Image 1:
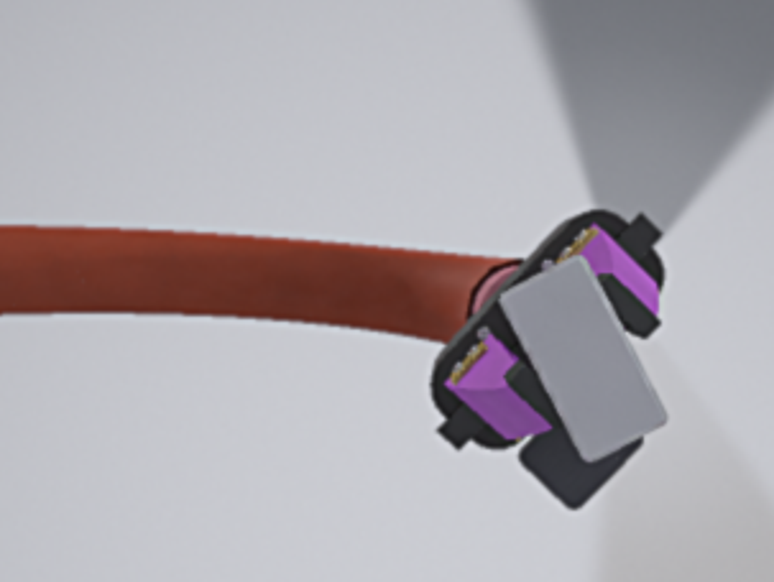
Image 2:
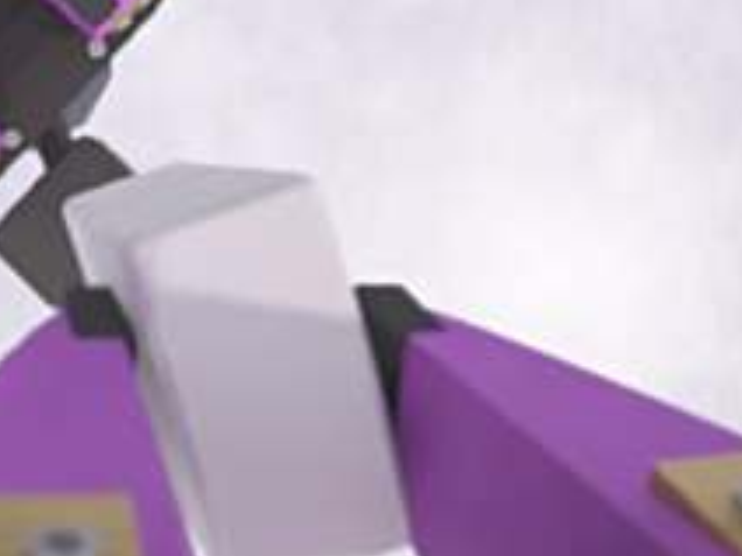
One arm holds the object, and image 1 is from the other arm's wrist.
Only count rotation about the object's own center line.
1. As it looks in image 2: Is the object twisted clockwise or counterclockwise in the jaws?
counterclockwise
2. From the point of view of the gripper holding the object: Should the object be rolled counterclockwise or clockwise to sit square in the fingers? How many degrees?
clockwise, 19°
